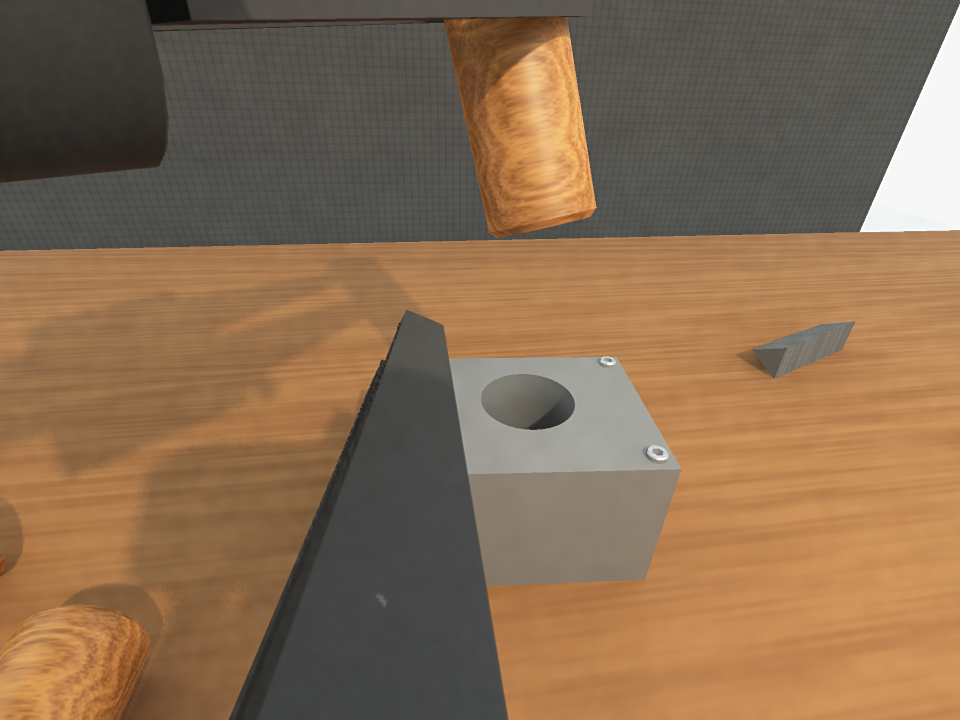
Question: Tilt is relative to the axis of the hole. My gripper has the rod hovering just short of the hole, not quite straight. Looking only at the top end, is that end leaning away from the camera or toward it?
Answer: Away from the camera.
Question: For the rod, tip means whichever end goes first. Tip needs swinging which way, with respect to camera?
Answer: Away from the camera.
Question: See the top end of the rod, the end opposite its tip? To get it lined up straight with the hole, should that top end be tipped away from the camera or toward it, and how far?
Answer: Toward the camera, 14 degrees.
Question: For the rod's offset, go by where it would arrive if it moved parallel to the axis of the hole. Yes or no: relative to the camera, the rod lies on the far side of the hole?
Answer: Yes
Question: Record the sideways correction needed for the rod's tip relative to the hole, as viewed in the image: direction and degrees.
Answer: Left, 16°
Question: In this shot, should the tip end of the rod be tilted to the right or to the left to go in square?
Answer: It should be tilted to the left.
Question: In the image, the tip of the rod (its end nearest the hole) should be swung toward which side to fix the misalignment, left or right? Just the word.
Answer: left
